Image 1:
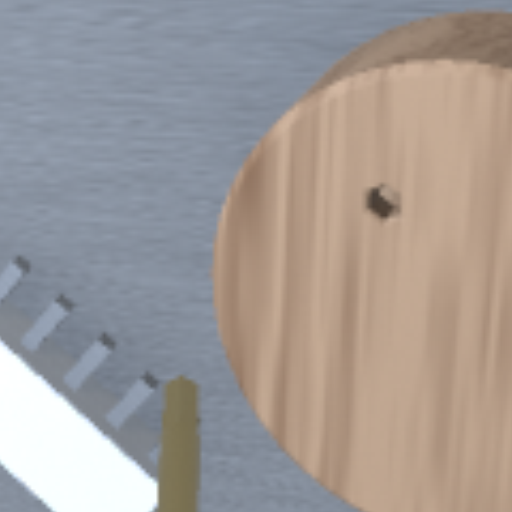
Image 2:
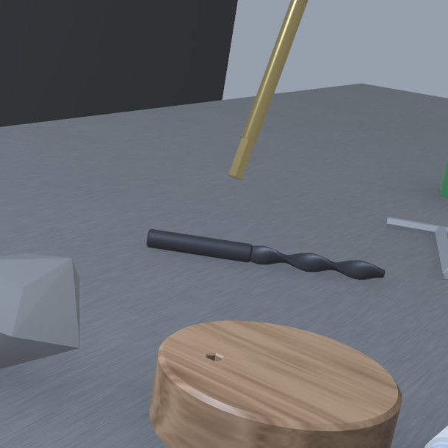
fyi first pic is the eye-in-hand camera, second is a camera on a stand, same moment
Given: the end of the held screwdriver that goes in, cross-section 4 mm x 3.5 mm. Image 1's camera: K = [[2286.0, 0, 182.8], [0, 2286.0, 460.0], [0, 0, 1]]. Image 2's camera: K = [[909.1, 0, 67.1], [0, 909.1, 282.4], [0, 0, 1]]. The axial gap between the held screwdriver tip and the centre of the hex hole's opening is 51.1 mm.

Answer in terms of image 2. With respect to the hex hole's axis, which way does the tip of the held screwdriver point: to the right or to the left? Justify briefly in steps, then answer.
Tip at x=234, y=177
30 mm back along its center line: x=276, y=63
If it were straight, that would be at x=255, y=55
The difference has a component of 22.6 px to the right
At about 4.17 px/mm, that's 22.6 / 4.17 = 5.4 mm
Its tail end leans asin(5.4 / 30) = 10° that way, so its tip points to the left
So: left
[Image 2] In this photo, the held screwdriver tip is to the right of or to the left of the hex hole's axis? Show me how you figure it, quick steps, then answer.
Tip at x=234, y=177, hex hole at x=214, y=356
Gap along the axis ≈ 51.1 mm
Pushed straight in, it lands at x=204, y=362
Its miss has a component of 9.7 px to the left
Scale that way ≈ 3.73 px/mm
Offset = 9.7 / 3.73 = 2.6 mm
So: left
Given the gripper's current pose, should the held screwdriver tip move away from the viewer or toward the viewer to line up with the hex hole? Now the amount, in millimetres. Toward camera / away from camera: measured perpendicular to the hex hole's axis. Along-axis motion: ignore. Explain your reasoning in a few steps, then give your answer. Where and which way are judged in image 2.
Image 2: tip at x=234, y=177, hex hole at x=214, y=356
Image 1: tip at x=181, y=391, hex hole at x=384, y=204
Let g be the gap along the axis, d the offset away from image 2's camera, and s the offset to the right in image 2
s ≈ -2.6 mm
In image 2 it looks 45.0 mm out along the axis: 0.92 g + 0.4 d = 45.0
In image 1 it looks 27.7 mm out along the axis: 0.49 g - 0.78 d + 0.38 s = 27.7
Solving: g = 51.0 mm, d = -4.8 mm
So: 4.8 mm away
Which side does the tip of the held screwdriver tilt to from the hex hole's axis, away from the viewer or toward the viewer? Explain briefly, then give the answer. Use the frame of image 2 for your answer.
If it were straight, the held screwdriver would be seen about 78° from end-on
It's seen about 96° from end-on
Its tail end leans 96 - 78 = 18° away from the viewer, so its tip points toward the viewer
So: toward
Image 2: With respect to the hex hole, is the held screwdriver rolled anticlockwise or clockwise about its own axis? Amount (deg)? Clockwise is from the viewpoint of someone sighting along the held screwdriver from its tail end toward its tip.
Hard to tell from this view: probably between 16 degrees clockwise and 13 degrees anticlockwise. I'd look again from closer, or from another side.
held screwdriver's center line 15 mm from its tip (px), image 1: x=179, y=465
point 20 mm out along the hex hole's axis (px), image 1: x=330, y=273
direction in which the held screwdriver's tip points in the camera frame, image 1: [0.01, -0.50, 0.87]
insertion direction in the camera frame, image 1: [0.38, -0.48, 0.80]
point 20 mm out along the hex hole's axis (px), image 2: x=226, y=289
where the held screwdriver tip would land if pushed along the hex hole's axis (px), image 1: x=340, y=199
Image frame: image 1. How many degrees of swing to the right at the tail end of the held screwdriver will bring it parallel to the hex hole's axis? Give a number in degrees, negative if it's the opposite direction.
-21
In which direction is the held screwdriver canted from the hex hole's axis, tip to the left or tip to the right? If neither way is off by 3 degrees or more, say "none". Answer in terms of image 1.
left
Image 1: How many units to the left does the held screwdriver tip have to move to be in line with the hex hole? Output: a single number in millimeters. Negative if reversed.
-5.5
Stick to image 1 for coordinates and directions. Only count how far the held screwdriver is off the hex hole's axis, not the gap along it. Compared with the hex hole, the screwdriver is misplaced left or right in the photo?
Left
